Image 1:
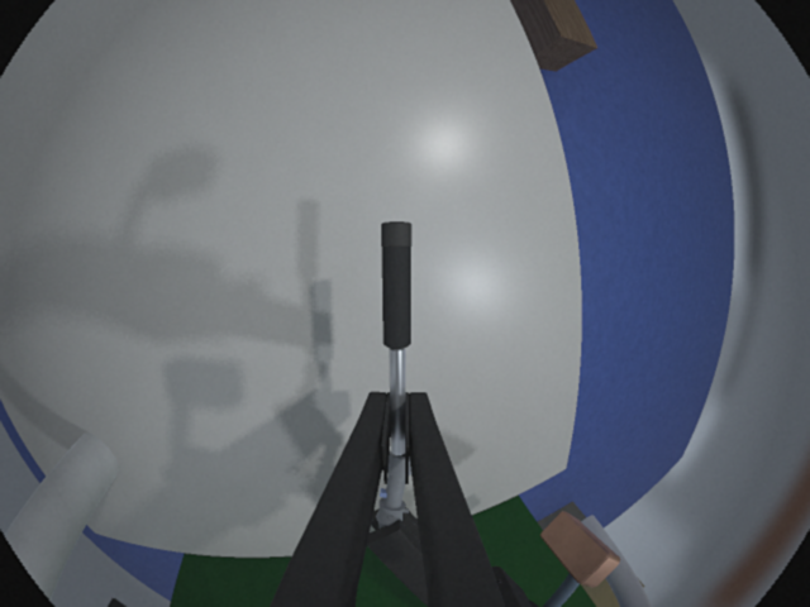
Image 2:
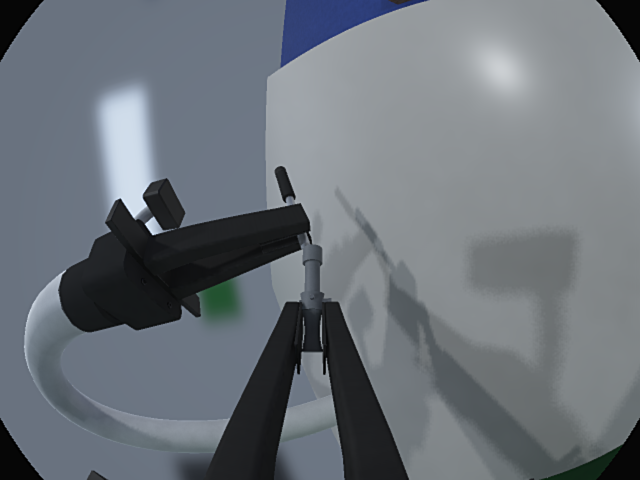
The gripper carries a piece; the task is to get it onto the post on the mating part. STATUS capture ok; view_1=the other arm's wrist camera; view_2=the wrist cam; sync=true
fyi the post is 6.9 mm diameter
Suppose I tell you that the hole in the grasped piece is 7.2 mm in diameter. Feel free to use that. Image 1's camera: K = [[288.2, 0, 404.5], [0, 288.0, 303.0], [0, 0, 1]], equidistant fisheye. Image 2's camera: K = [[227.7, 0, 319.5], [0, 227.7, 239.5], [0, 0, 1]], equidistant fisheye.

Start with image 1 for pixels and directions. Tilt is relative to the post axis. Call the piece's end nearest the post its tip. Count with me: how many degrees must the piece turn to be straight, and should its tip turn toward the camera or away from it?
17 degrees, toward the camera.
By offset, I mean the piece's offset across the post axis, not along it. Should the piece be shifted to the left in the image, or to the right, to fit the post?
It should be shifted to the left.
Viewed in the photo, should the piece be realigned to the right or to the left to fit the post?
Left
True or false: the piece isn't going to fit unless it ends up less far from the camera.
True
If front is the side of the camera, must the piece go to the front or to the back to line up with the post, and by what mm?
To the front, 3.5 mm.
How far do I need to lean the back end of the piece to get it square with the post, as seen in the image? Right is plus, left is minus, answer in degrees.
10°
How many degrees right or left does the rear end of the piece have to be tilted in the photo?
10° right.
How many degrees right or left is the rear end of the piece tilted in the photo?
10° left.
